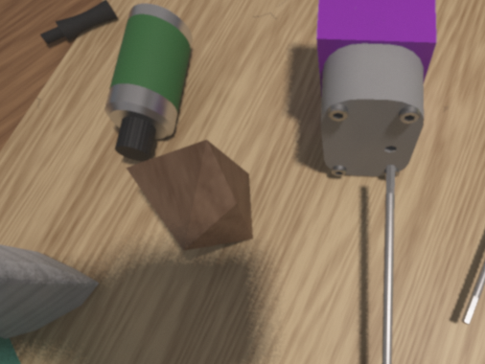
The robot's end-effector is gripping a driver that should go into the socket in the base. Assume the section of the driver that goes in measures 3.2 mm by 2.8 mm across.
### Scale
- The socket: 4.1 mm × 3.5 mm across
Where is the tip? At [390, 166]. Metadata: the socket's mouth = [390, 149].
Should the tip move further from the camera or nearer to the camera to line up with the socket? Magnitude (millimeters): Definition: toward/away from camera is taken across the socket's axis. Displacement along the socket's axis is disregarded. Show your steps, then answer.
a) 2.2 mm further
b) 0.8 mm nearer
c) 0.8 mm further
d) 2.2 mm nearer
Tip at [390, 166], socket at [390, 149]
Gap along the axis ≈ 7.4 mm
Pushed straight in, it lands at [390, 145]
Its miss has a component of 3.3 px nearer to the camera
Scale that way ≈ 1.48 px/mm
Offset = 3.3 / 1.48 = 2.2 mm
So: a

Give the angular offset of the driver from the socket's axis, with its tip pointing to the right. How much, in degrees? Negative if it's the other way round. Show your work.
Tip at [390, 166]
50 mm back along its center line: [387, 316]
If it were straight, that would be at [390, 316]
The difference has a component of 2.4 px to the left
At about 3.25 px/mm, that's 2.4 / 3.25 = 0.7 mm
Its back end leans asin(0.7 / 50) = 1° that way, so its tip points to the right
So: 1

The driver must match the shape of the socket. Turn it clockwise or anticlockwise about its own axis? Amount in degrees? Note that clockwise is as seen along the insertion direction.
Hard to tell from this view: somewhere between 19 degrees clockwise and 30 degrees anticlockwise. I'd look again from closer, or from another side.

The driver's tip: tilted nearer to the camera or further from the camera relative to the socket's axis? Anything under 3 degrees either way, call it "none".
Nearer

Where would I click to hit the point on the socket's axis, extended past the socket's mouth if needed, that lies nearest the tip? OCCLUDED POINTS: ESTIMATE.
[390, 169]
